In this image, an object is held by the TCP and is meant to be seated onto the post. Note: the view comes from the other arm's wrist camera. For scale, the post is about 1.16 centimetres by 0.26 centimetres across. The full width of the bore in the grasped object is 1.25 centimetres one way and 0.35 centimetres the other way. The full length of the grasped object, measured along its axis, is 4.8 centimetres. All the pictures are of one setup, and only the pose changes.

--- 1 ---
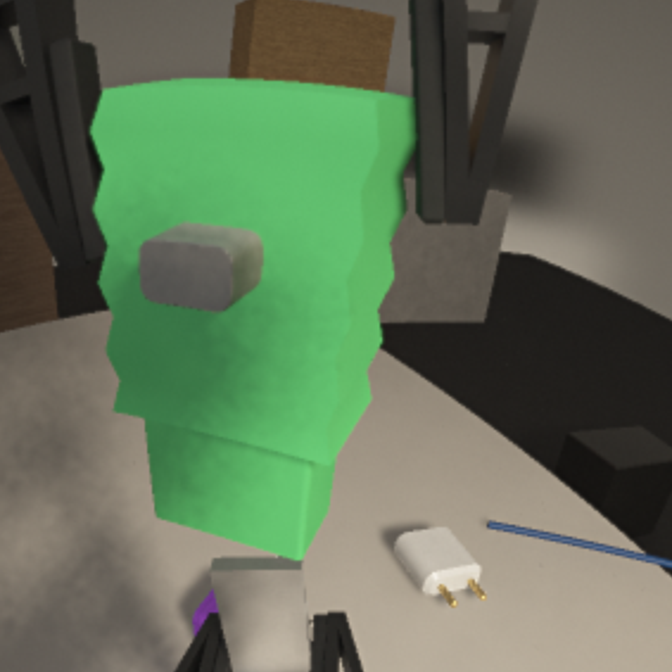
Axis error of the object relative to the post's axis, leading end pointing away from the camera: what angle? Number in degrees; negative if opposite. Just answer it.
8
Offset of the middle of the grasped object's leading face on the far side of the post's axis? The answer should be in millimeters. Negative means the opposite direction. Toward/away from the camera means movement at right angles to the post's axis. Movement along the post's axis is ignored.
2
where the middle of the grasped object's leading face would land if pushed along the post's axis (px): (248,552)

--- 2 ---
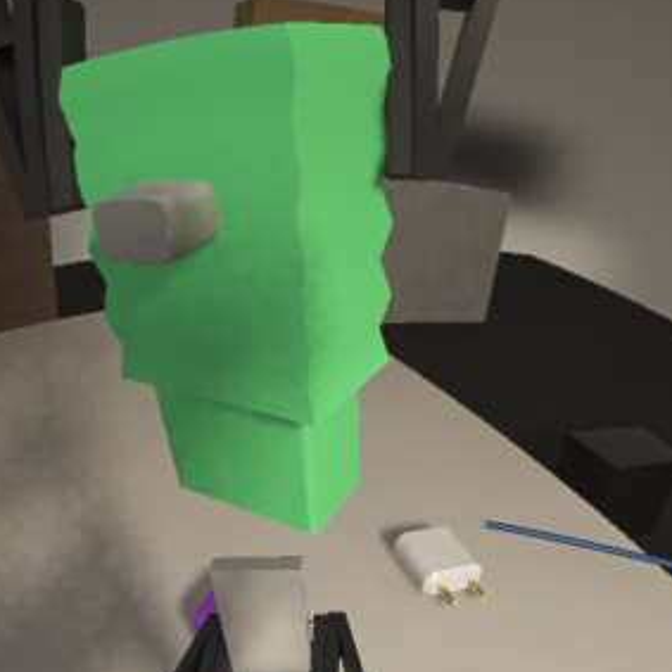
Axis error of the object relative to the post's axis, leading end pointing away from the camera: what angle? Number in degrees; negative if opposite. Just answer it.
7
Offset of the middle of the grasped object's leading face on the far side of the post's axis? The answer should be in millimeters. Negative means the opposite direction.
1
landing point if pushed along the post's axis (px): (275,553)

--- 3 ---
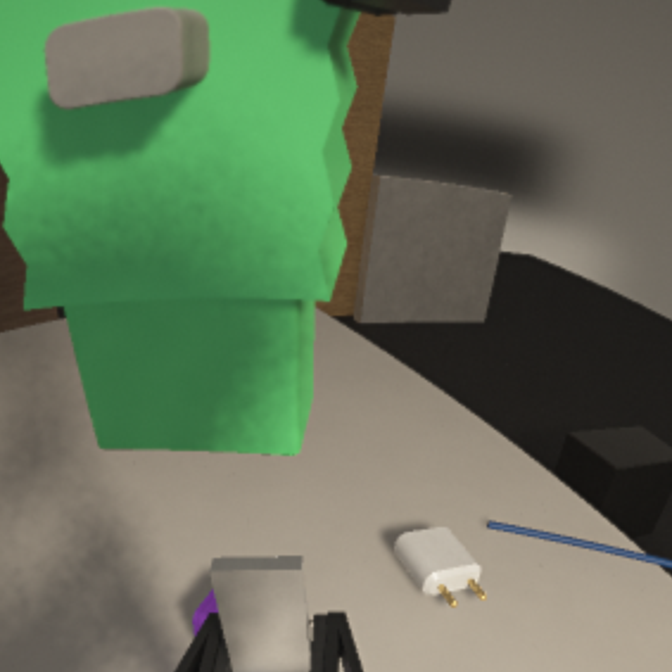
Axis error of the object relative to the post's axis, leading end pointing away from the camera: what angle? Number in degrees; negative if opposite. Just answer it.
8
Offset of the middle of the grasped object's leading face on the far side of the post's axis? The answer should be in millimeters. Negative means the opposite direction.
-6
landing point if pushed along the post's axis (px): (238,596)

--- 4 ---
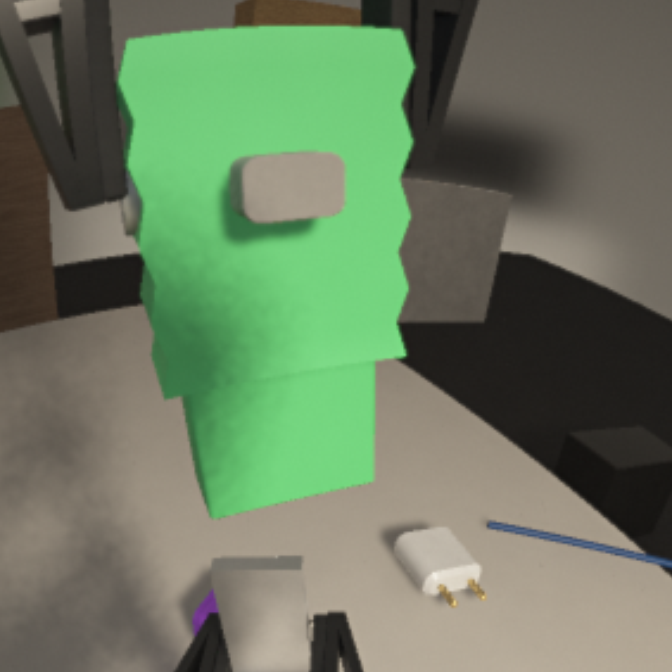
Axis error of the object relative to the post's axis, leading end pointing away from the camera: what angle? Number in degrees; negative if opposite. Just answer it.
0
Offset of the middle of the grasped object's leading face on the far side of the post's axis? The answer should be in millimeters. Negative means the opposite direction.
2
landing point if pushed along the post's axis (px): (290,549)

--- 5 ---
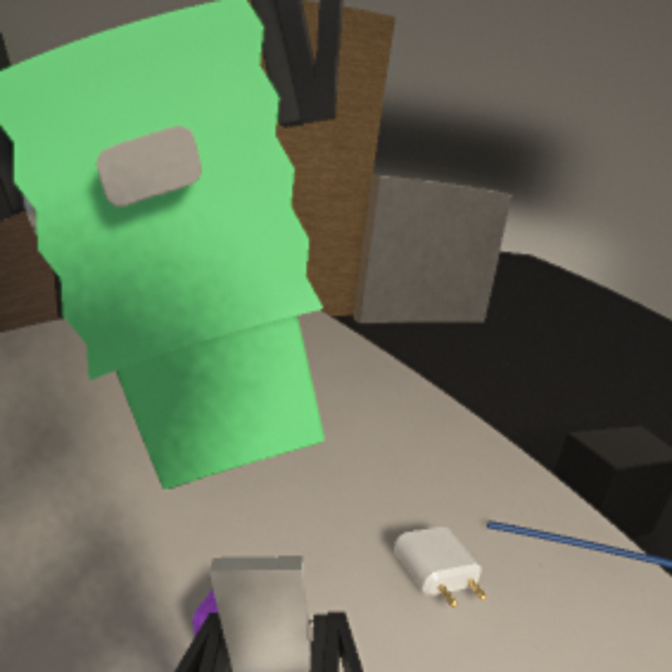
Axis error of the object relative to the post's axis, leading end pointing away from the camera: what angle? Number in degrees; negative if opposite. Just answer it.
-2
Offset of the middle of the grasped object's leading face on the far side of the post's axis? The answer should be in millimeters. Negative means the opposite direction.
6
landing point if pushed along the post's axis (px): (252,536)

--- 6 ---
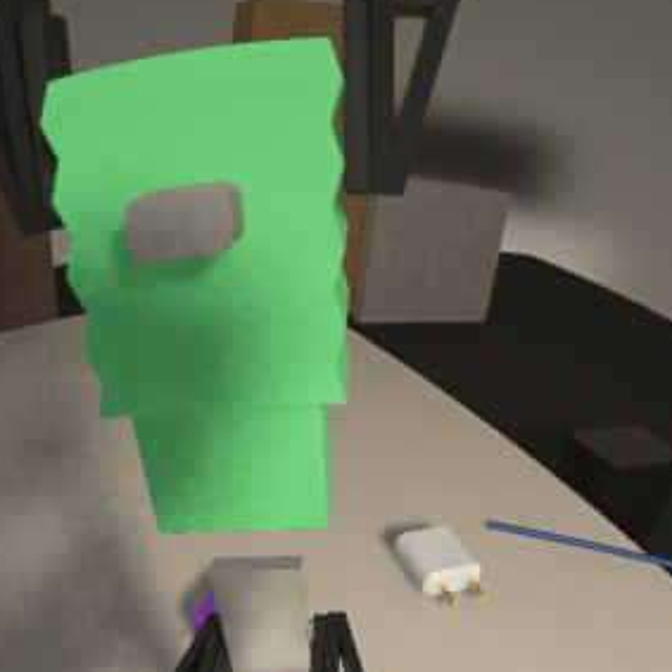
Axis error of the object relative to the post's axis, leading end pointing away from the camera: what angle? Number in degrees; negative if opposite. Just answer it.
0
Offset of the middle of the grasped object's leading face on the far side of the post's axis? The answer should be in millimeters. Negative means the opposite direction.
0
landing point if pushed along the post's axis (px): (256,563)

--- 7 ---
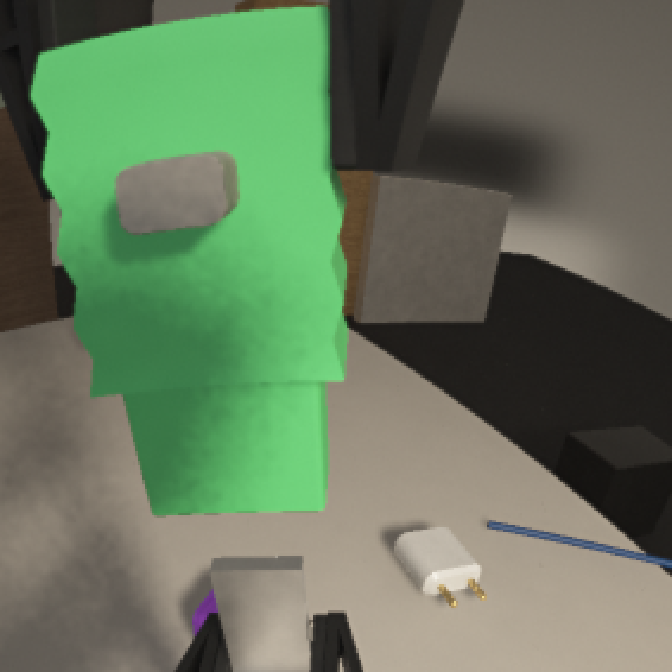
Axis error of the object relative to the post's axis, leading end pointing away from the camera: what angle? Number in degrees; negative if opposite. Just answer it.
1
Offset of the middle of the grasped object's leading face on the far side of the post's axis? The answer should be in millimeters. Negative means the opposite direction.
0
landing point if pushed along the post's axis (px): (254,565)
